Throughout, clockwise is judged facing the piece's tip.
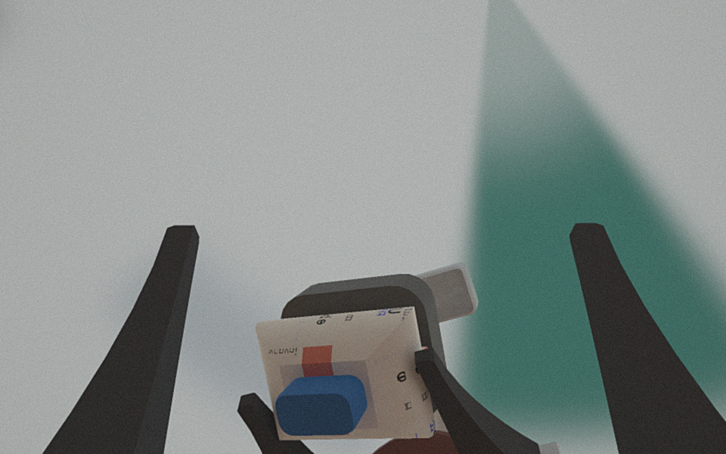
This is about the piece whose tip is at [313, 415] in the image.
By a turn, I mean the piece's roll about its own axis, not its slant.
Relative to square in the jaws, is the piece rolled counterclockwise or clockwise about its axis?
Clockwise
